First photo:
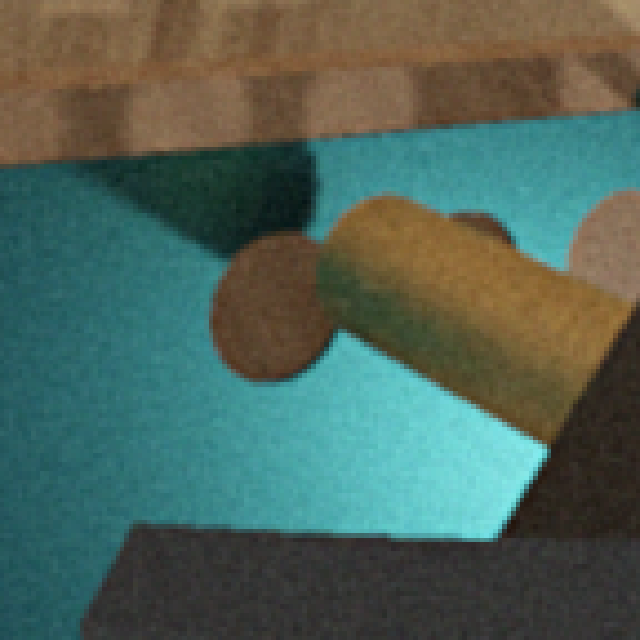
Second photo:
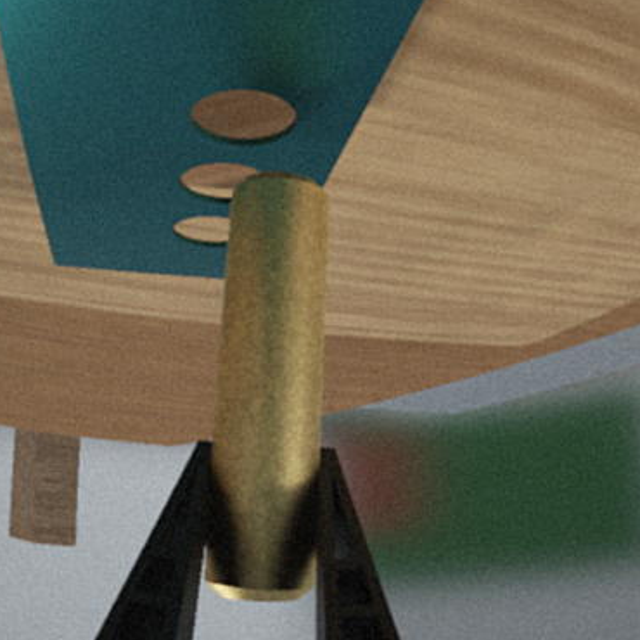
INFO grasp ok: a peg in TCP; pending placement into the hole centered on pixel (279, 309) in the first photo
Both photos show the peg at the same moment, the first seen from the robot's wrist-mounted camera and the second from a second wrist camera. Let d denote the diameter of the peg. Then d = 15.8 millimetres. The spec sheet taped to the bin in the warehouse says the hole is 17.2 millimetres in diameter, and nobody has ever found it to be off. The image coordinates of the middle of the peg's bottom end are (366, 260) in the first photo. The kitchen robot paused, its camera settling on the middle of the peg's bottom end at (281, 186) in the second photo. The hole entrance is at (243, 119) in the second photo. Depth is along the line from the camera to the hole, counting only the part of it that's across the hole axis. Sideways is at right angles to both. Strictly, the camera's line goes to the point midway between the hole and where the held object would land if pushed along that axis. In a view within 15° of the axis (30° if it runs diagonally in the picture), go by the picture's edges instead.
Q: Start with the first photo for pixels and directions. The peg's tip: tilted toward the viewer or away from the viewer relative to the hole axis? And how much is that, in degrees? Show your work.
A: Tip at (366, 260)
30 mm back along its center line: (548, 355)
If it were straight, that would be at (535, 343)
The difference has a component of 17.4 px away from the viewer
At about 7.97 px/mm, that's 17.4 / 7.97 = 2.2 mm
Its back end leans asin(2.2 / 30) = 4° that way, so its tip points toward the viewer
Answer: toward, 4°
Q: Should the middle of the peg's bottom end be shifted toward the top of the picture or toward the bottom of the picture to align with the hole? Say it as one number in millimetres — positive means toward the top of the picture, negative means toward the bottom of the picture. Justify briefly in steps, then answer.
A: Tip at (366, 260), hole at (279, 309)
Gap along the axis ≈ 8.5 mm
Pushed straight in, it lands at (325, 239)
Its miss has a component of 83.9 px toward the top of the picture
Scale that way ≈ 9.17 px/mm
Offset = 83.9 / 9.17 = 9.1 mm
Answer: -9.1
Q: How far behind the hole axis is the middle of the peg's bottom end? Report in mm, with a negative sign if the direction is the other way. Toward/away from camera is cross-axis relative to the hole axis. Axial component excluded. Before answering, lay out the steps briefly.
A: The first photo: tip at (366, 260), hole at (279, 309)
The second photo: tip at (281, 186), hole at (243, 119)
Let g be the gap along the axis, d the offset away from the first photo's camera, and s the offset downward in the first photo
s ≈ -9.1 mm
In the first photo it looks 5.4 mm out along the axis: 0.56 g + 0.83 d + 0.03 s = 5.4
In the second photo it looks 10.7 mm out along the axis: 0.85 g + 0.41 d - 0.32 s = 10.7
Solving: g = 8.7 mm, d = 1.0 mm
Answer: 1.0
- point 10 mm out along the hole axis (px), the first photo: (326, 337)
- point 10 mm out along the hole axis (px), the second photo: (241, 175)
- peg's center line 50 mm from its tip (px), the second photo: (263, 501)
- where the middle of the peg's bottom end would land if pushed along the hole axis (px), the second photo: (281, 141)
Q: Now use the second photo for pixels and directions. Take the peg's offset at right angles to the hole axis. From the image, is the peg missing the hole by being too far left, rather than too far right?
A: No
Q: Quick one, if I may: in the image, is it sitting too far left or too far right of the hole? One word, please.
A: right
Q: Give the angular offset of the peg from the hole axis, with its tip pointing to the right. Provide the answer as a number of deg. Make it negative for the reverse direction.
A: 3
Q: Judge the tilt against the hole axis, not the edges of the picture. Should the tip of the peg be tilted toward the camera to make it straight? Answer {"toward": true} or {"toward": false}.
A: {"toward": false}
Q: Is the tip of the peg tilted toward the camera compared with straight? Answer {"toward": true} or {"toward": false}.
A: {"toward": true}
